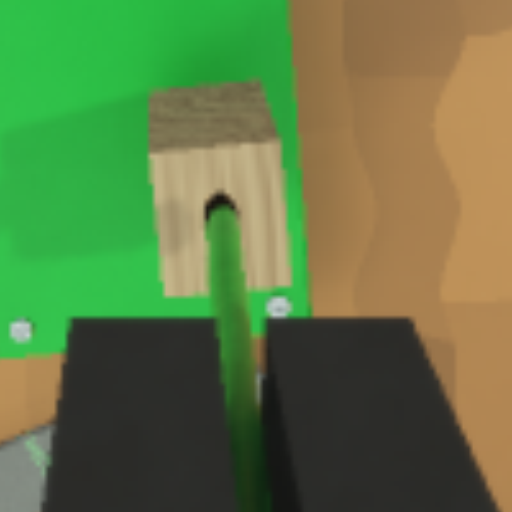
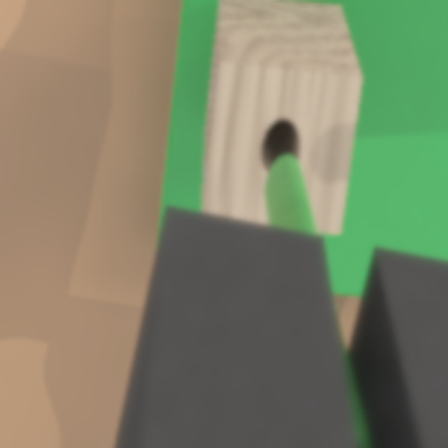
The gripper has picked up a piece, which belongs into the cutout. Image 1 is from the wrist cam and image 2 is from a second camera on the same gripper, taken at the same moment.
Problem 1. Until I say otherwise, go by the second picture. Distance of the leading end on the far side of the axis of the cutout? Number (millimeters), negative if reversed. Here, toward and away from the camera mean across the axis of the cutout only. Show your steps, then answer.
The second picture: leading end at (283, 183), cutout at (280, 149)
The first picture: leading end at (222, 232), cutout at (221, 220)
Let g be the gap along the axis, d the offset away from the second picture's camera, and s the offset to the right in the second picture
s ≈ -0.1 mm
In the second picture it looks 4.1 mm out along the axis: 0.33 g + 0.94 d = 4.1
In the first picture it looks 1.6 mm out along the axis: 0.32 g - 0.93 d + 0.15 s = 1.6
Solving: g = 8.8 mm, d = 1.3 mm
Answer: 1.3

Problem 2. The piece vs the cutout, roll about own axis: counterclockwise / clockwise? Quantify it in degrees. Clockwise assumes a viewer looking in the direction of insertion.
clockwise, 6°

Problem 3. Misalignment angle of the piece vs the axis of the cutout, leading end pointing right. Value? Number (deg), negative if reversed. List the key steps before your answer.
Leading end at (283, 183)
10 mm back along its center line: (288, 210)
If it were straight, that would be at (286, 214)
The difference has a component of 2.6 px right
At about 8.73 px/mm, that's 2.6 / 8.73 = 0.3 mm
Its tail end leans asin(0.3 / 10) = 2° that way, so its leading end points left
Answer: -2
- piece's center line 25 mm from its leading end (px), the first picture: (229, 314)
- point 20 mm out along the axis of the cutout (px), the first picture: (229, 271)
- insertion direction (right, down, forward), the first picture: [0.00, -0.27, 0.96]
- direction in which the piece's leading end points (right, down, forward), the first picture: [0.01, -0.32, 0.95]
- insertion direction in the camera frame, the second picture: [0.00, -0.27, 0.96]
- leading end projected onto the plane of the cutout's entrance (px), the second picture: (280, 159)
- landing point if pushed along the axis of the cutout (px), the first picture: (219, 211)

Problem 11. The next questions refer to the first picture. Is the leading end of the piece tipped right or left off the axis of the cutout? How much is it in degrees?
right, 1°

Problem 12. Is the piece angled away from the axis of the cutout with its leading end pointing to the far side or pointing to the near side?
near side
